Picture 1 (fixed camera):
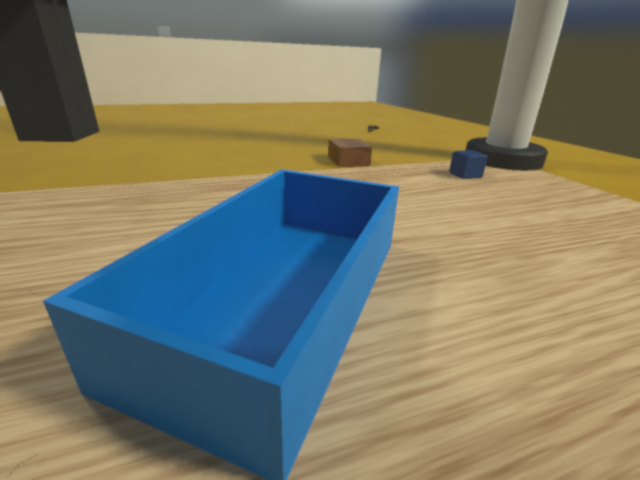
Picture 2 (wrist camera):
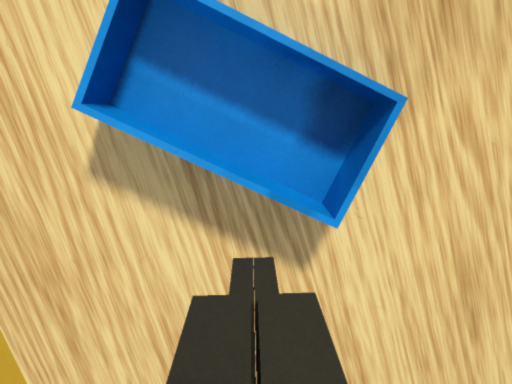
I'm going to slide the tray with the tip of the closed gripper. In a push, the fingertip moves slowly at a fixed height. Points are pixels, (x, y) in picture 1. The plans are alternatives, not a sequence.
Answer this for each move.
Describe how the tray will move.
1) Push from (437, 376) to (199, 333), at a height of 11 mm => It slides, and turns clockwise by about 40° (seen from above).
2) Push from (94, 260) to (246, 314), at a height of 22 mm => It slides, and turns counterclockwise by about 30° (seen from above).
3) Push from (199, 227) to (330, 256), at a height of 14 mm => It slides, and turns clockwise by about 35° (seen from above).
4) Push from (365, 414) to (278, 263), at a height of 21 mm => It slides, and turns clockwise by about 20° (seen from above).
